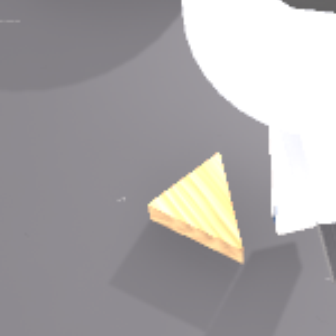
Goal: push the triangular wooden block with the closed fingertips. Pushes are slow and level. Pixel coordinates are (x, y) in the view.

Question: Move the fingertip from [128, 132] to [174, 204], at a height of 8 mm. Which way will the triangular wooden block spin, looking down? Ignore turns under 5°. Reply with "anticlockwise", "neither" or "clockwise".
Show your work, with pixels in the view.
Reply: In the view, it goes mostly down.
The center of mass is at [203, 208].
The push's line passes left of the center of mass.
Pushing down, left of the center of mass, turns it counterclockwise.
Answer: anticlockwise
